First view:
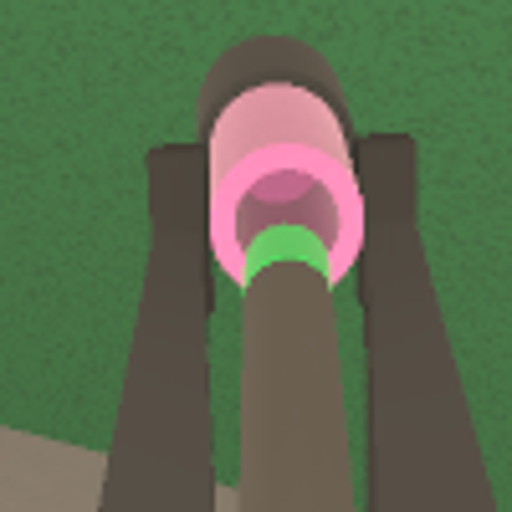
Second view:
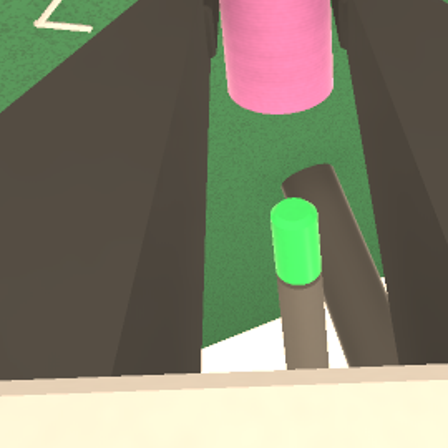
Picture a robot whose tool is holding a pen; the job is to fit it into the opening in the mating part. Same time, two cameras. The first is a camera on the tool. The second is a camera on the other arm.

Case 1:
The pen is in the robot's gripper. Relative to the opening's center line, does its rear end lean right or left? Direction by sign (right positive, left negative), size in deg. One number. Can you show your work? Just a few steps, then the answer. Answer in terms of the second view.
Leading end at (293, 209)
30 mm back along its center line: (305, 344)
If it were straight, that would be at (301, 341)
The difference has a component of 3.7 px right
At about 5.57 px/mm, that's 3.7 / 5.57 = 0.7 mm
Its rear end leans asin(0.7 / 30) = 1° that way, so its leading end points left
=> 1
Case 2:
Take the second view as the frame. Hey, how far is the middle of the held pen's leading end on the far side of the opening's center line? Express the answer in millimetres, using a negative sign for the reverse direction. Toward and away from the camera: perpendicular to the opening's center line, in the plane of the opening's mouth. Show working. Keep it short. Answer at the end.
The second view: leading end at (293, 209), opening at (280, 84)
The first view: leading end at (286, 263), opening at (287, 223)
Let g be the gap along the axis, d the offset away from the second view's camera, and s the offset to the right in the second view
s ≈ 0.7 mm
In the second view it looks 20.5 mm out along the axis: 0.85 g - 0.53 d = 20.5
In the first view it looks 3.6 mm out along the axis: 0.21 g - 0.97 d - 0.11 s = 3.6
Solving: g = 25.1 mm, d = 1.7 mm
=> 1.7
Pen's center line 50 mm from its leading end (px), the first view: (293, 439)
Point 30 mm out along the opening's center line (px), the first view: (297, 294)
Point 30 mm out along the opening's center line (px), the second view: (290, 239)
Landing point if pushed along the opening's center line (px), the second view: (284, 77)
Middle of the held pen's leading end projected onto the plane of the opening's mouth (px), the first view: (279, 206)
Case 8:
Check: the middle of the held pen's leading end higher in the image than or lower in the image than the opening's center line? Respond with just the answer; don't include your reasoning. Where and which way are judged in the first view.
Higher
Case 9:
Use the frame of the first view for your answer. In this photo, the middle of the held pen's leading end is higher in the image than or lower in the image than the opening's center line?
Higher
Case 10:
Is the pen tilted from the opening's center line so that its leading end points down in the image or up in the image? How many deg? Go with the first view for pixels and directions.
Up, 1 degree
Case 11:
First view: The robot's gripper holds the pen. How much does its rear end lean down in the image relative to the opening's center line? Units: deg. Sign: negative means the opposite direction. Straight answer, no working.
1
